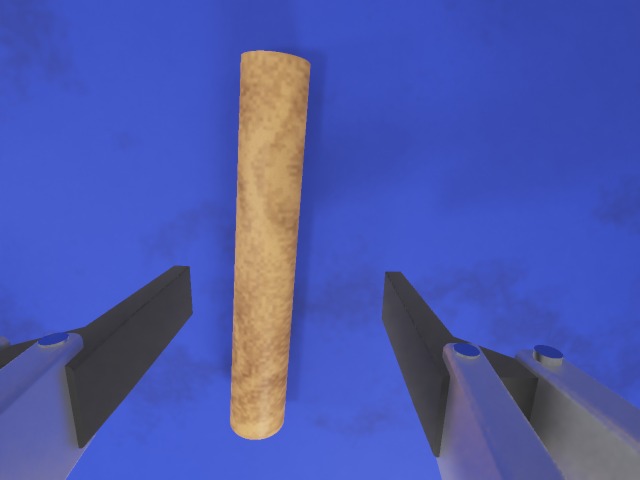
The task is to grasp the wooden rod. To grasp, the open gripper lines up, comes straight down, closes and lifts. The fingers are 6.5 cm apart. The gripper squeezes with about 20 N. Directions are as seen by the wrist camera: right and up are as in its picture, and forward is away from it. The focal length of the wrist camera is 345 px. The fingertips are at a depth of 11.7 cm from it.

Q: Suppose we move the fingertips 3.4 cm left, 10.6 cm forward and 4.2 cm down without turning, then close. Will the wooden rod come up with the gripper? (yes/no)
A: yes
